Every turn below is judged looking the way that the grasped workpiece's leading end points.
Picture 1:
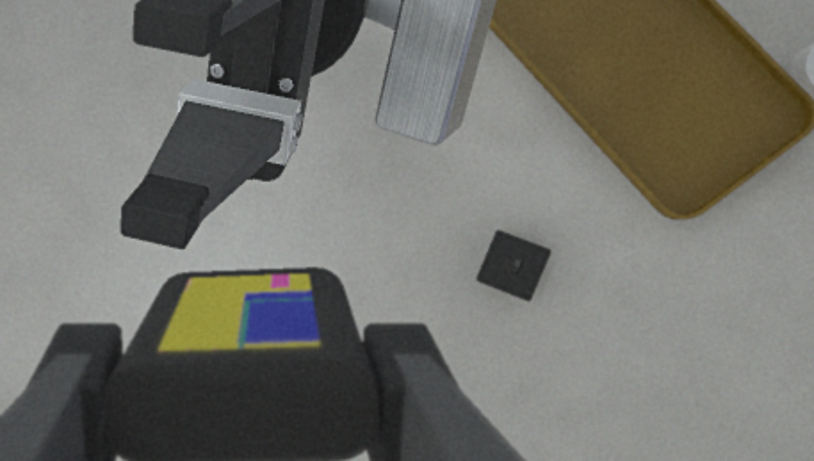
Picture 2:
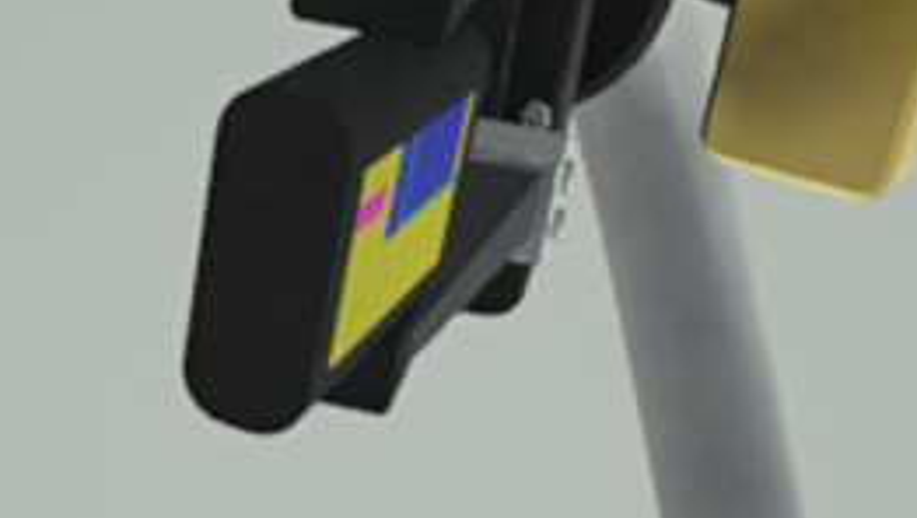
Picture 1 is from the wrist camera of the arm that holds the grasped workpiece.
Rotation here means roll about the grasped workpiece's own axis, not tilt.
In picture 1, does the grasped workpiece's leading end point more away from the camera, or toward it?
away
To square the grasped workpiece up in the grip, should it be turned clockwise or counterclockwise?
clockwise
